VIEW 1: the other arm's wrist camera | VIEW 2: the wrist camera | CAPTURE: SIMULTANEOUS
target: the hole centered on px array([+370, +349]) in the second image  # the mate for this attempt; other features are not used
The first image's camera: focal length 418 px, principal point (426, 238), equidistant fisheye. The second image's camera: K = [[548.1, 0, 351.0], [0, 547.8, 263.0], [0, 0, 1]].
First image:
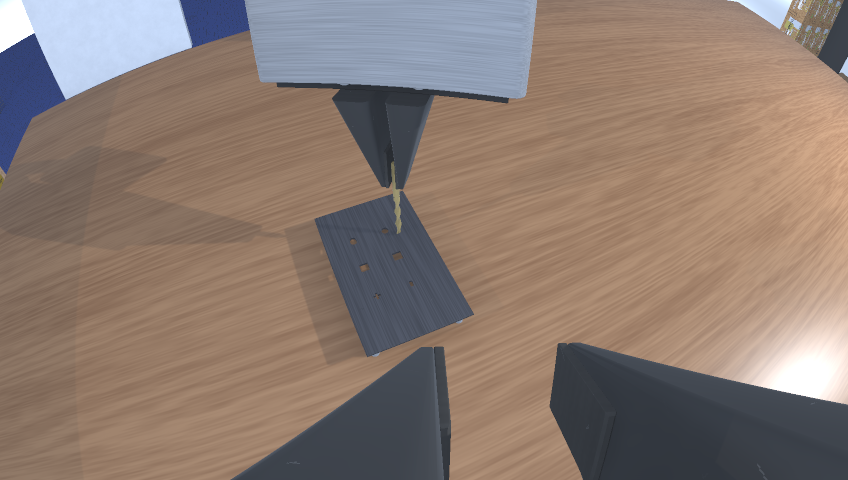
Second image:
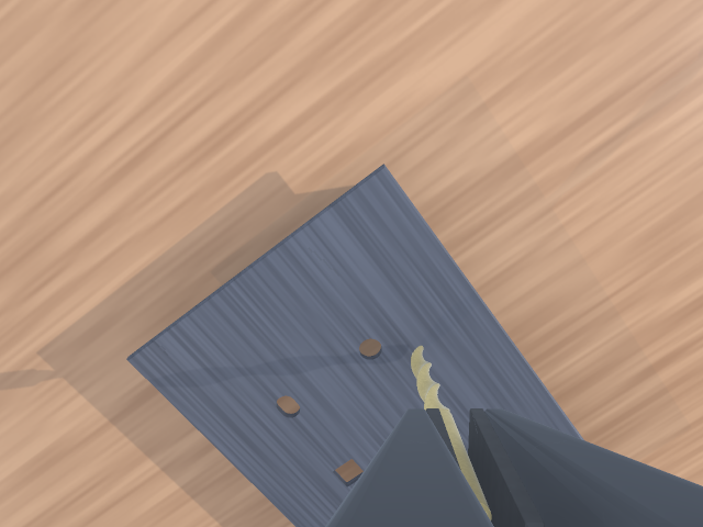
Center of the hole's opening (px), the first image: (384, 230)
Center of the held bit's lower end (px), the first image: (398, 232)
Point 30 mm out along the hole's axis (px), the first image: (382, 197)
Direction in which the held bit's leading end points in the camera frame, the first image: [0.00, 0.71, 0.70]
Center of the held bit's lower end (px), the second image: (417, 353)
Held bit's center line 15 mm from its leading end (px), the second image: (427, 384)
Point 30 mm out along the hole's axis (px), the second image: (389, 443)
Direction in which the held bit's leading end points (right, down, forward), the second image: [0.00, -0.18, 0.98]
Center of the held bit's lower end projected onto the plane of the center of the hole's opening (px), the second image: (415, 349)
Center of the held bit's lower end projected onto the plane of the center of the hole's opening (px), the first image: (398, 233)
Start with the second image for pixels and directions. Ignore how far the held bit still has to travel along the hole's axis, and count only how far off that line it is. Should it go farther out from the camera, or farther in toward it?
Farther in toward the camera, 2.8 mm.
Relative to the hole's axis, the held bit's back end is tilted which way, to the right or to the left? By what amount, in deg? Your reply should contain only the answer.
Left, 1°
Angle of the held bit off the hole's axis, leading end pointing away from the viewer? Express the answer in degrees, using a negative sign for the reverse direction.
8
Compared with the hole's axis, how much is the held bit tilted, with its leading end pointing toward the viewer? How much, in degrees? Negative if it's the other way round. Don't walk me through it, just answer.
-8
